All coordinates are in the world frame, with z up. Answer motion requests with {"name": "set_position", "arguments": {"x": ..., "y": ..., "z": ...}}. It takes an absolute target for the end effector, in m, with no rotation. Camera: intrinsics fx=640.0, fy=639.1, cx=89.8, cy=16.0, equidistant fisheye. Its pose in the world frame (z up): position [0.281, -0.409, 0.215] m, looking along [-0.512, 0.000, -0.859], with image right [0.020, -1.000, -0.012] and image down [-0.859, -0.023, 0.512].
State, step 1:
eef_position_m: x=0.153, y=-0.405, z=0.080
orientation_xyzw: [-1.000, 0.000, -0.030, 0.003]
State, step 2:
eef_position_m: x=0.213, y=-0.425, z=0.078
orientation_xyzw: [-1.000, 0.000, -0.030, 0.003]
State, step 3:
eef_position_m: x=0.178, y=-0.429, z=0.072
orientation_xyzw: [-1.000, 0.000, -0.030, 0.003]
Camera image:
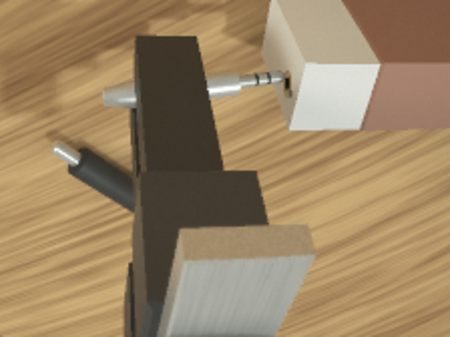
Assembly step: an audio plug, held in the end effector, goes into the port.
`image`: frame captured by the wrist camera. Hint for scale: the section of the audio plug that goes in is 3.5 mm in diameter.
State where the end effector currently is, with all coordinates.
x=0.178, y=-0.429, z=0.072
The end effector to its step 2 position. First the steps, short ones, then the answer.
Now at x=0.178, y=-0.429, z=0.072
Move by x=0.035, y=0.004, z=0.006
x: 0.178 + 0.035 = 0.213
y: -0.429 + 0.004 = -0.425
z: 0.072 + 0.006 = 0.078
=> {"name": "set_position", "arguments": {"x": 0.213, "y": -0.425, "z": 0.078}}
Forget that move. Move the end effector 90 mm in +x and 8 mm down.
{"name": "set_position", "arguments": {"x": 0.268, "y": -0.429, "z": 0.064}}
